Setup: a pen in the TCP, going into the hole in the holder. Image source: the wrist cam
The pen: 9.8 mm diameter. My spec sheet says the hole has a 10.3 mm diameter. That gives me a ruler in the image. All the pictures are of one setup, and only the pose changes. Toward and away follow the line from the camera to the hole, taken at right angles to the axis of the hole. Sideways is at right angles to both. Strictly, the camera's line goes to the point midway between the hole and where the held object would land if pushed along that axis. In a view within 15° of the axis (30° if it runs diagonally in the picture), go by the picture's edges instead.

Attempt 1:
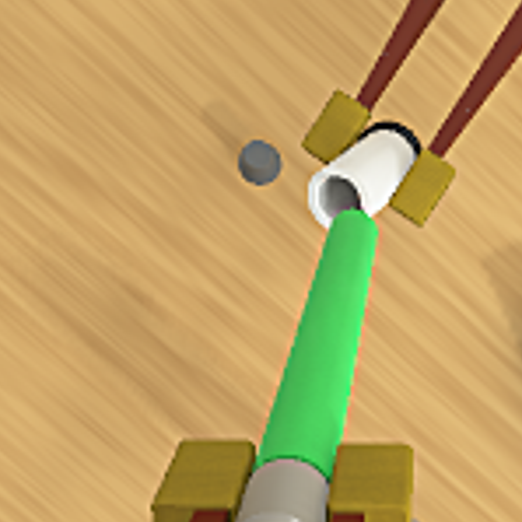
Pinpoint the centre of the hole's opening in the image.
(338, 200)

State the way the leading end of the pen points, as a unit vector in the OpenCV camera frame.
[0.01, -0.46, 0.89]

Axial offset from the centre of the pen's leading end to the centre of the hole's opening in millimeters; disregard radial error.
3.1 mm

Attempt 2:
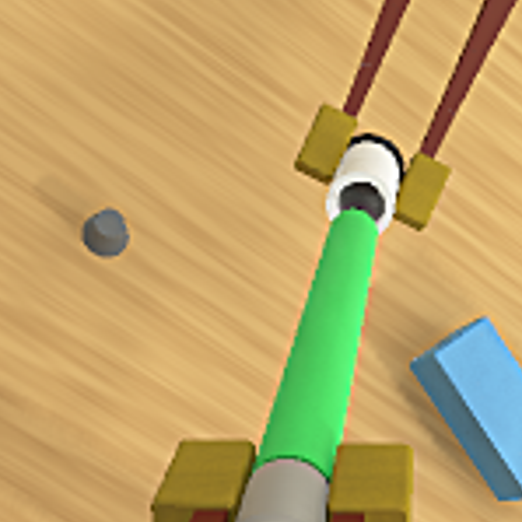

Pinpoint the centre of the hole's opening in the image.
(360, 205)

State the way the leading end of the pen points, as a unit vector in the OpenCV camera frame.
[0.01, -0.46, 0.89]

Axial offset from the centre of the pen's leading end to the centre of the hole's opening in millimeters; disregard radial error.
Can't tell exactly at this size: probably 0 to 6 mm. A closer look would settle it.

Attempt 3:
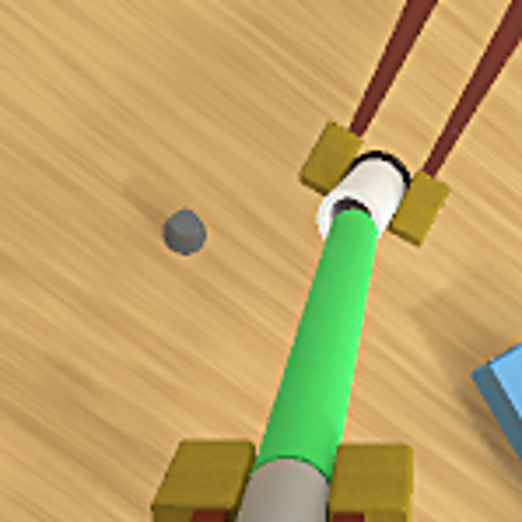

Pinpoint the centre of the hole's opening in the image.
(349, 221)

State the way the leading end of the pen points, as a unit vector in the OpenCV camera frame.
[0.01, -0.46, 0.89]

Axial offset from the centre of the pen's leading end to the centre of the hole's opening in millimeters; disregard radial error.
9.6 mm

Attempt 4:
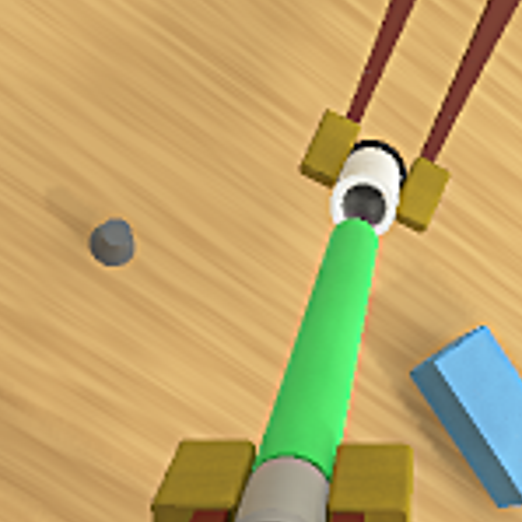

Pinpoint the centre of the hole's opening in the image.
(363, 207)

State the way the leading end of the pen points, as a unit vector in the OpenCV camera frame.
[0.01, -0.44, 0.90]

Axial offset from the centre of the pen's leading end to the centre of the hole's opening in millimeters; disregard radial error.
Can't tell exactly from nearly end-on: probably 0 to 15 mm. A look from the side would settle it.

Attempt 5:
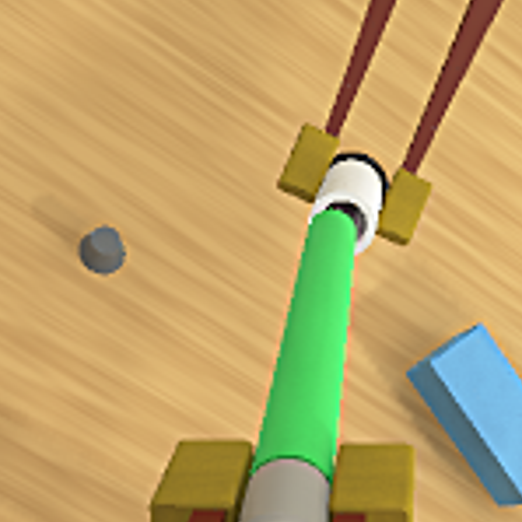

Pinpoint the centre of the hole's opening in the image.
(342, 224)

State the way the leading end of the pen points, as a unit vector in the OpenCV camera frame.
[-0.03, -0.46, 0.89]

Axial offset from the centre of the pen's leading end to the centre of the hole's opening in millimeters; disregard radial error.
Can't tell exactly at this size: probably 0 to 8 mm. A closer look would settle it.

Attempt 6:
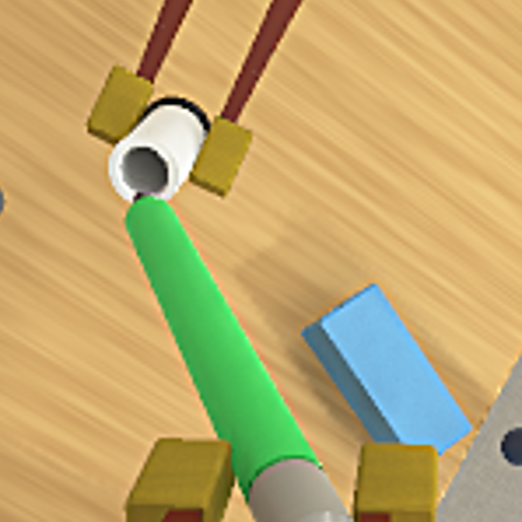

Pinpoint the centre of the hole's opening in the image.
(143, 172)

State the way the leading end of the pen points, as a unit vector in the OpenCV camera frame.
[-0.36, -0.46, 0.81]

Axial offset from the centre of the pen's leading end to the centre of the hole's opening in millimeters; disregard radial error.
5.1 mm

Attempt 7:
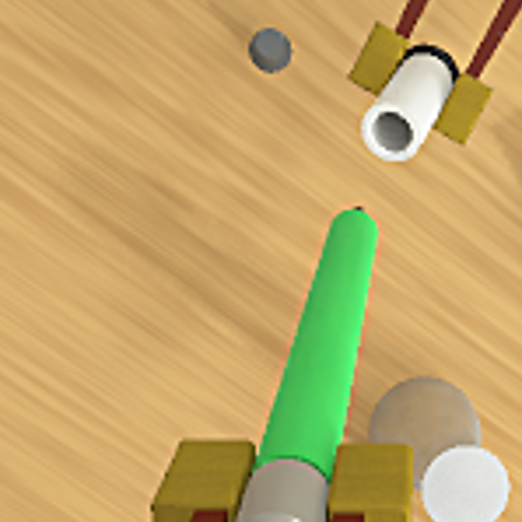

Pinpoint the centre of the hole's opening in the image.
(390, 133)

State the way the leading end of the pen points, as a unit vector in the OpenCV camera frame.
[0.01, -0.46, 0.89]

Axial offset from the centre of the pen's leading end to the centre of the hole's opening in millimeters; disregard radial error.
36.4 mm

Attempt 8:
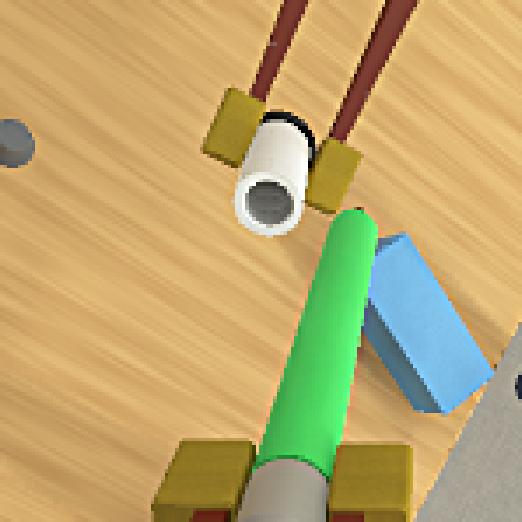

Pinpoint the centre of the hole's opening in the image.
(268, 204)

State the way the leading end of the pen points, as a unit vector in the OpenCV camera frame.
[0.01, -0.46, 0.89]

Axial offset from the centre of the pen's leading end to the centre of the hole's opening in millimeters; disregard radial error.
0.2 mm
